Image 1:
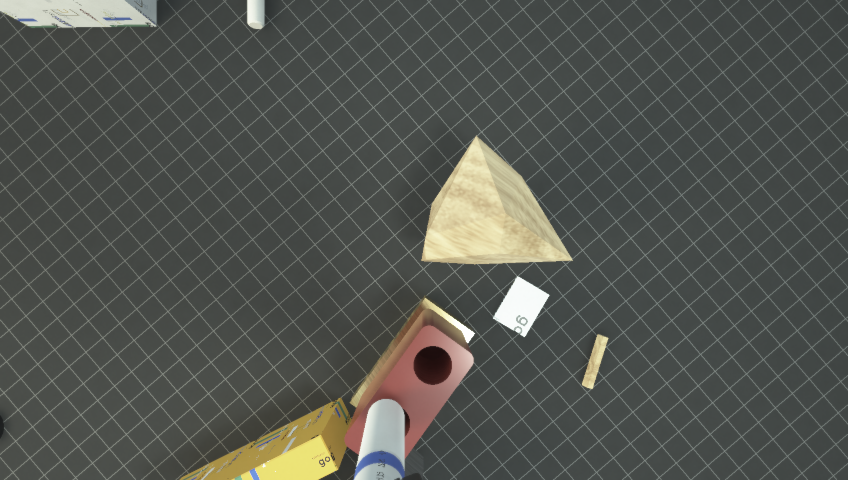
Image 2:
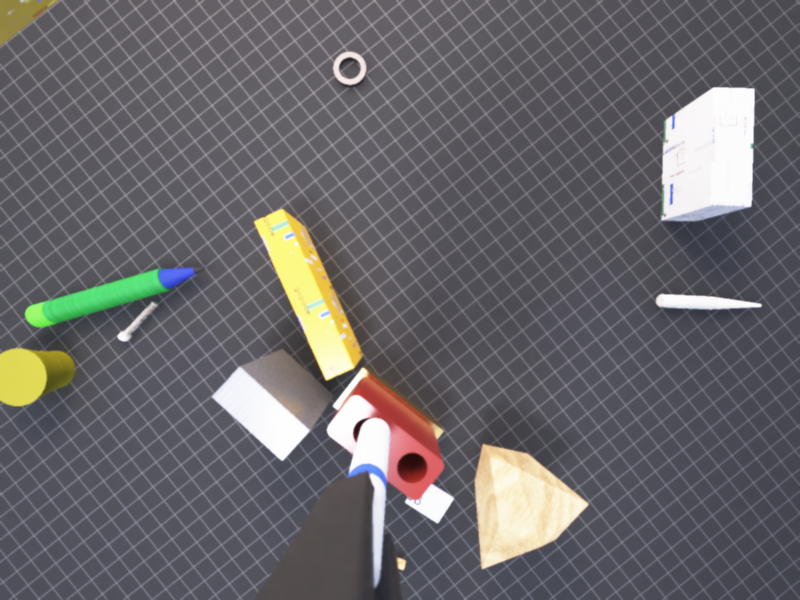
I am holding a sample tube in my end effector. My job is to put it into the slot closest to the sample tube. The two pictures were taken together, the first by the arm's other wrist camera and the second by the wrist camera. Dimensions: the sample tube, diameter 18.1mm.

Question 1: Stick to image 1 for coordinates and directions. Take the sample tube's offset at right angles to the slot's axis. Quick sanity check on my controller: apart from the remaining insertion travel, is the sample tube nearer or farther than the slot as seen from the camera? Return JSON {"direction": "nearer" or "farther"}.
{"direction": "nearer"}
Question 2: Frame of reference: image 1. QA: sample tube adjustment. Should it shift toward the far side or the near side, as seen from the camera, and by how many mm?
Far side, 4.5 mm
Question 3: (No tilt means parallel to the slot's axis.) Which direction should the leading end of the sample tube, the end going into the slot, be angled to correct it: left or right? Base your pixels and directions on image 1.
right
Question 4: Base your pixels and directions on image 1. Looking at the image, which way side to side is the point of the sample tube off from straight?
Left
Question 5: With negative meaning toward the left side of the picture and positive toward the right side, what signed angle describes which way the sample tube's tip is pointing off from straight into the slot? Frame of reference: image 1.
-3°
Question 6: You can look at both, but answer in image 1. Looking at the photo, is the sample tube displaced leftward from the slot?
Yes
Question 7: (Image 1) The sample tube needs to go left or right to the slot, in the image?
Right
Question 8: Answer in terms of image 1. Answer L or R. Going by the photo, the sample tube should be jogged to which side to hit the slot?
R
